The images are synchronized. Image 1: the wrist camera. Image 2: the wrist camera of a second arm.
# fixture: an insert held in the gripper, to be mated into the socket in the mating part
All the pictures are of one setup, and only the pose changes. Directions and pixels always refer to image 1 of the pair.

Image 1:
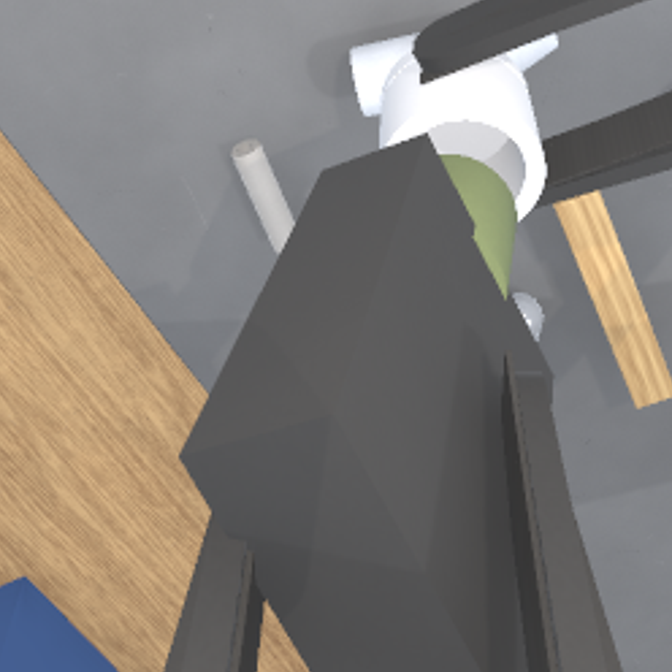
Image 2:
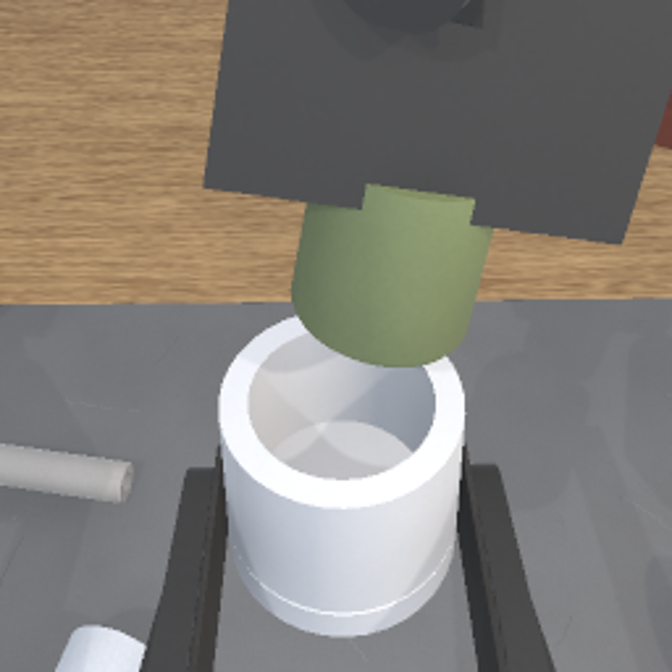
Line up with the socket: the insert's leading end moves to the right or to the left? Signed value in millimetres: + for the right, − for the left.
1.9

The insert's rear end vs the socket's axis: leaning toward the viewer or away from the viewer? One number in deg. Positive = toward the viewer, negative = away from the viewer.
7

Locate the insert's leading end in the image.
(454, 207)

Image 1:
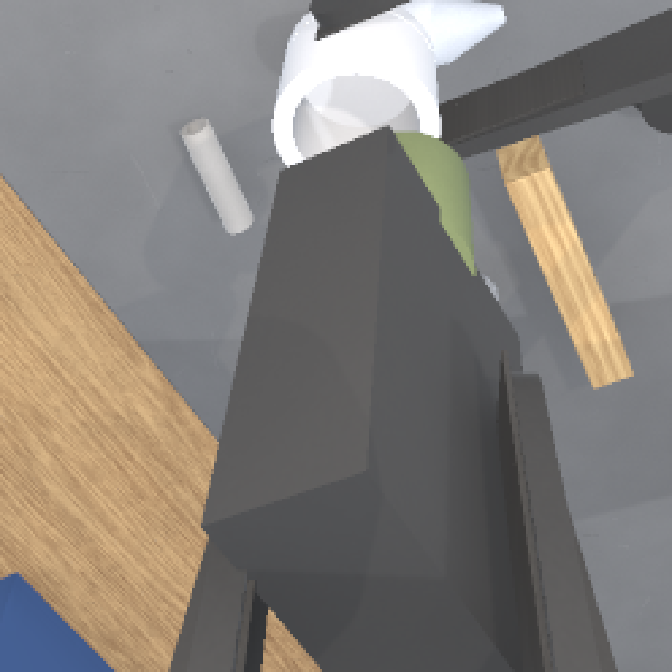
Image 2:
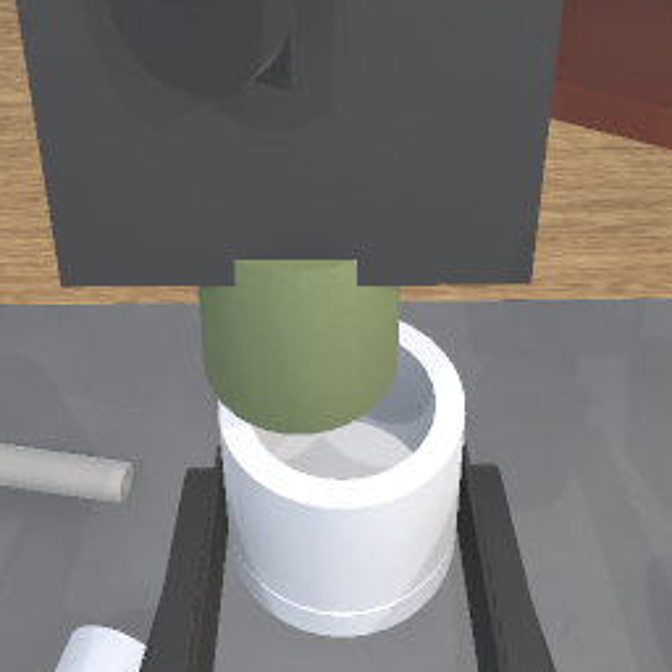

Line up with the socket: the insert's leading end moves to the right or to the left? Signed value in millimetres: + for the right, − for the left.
-8.7

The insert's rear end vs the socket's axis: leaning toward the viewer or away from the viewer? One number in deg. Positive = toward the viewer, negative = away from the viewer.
-1

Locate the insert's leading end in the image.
(406, 181)

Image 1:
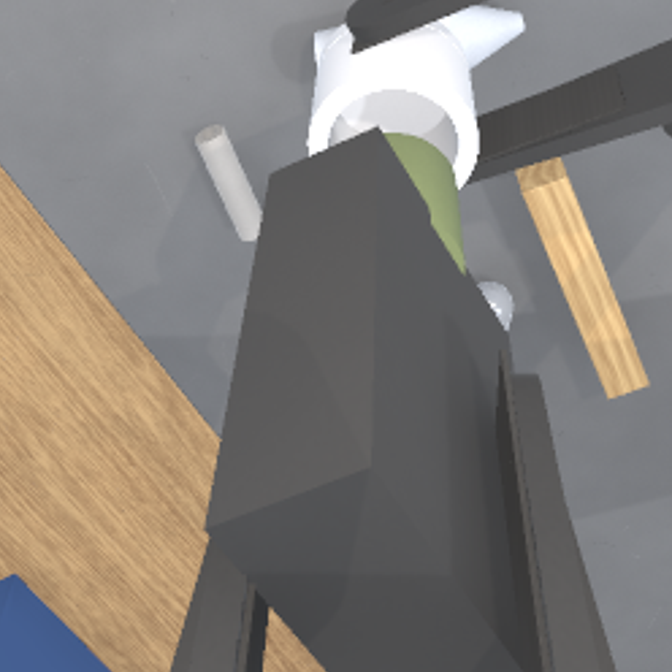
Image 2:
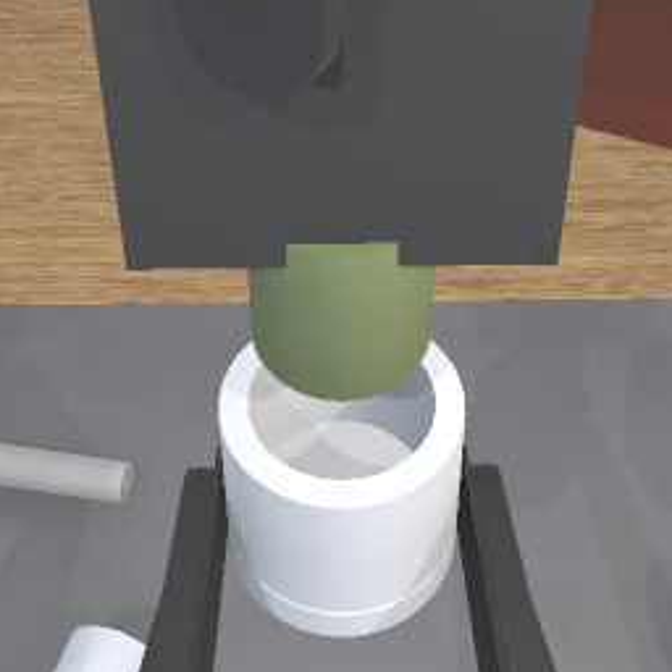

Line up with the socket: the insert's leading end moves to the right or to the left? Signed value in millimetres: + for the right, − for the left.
0.0

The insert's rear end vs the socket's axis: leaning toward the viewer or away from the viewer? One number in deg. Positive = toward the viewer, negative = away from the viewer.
0

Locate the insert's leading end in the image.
(393, 183)

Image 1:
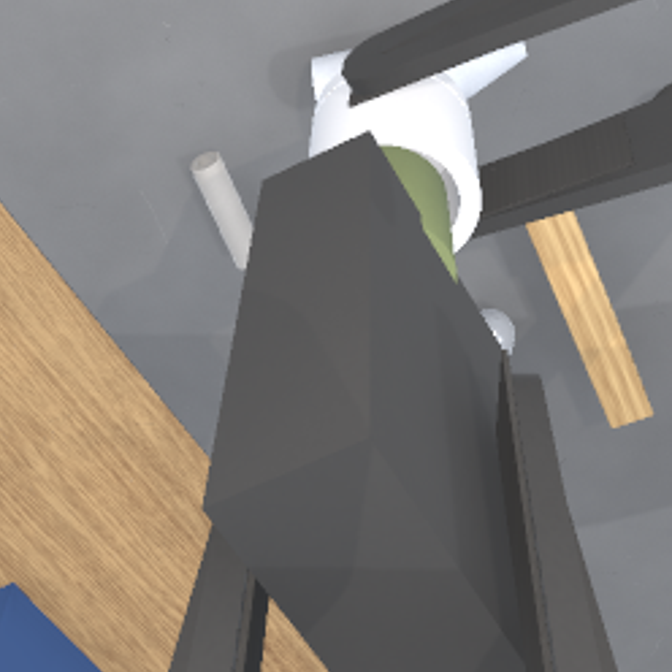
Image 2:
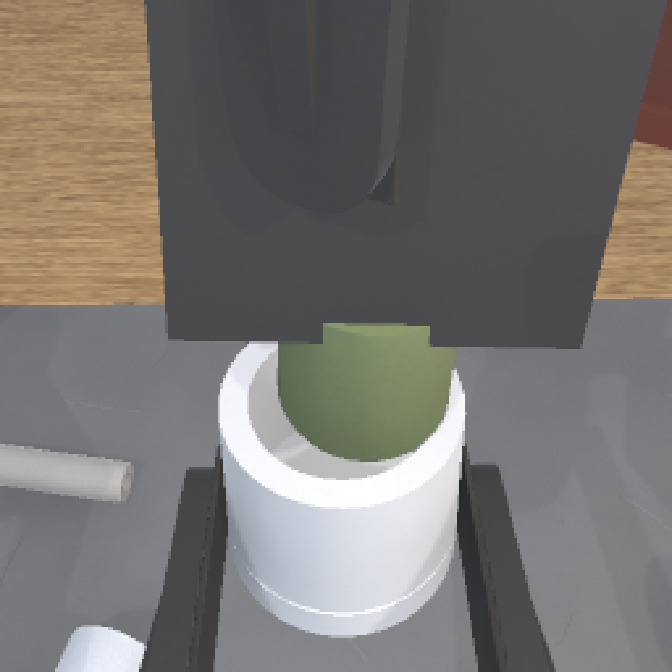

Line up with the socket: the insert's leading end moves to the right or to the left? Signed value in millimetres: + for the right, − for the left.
1.3

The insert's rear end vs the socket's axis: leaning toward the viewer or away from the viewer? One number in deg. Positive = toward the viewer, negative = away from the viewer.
4

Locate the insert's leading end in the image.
(384, 197)
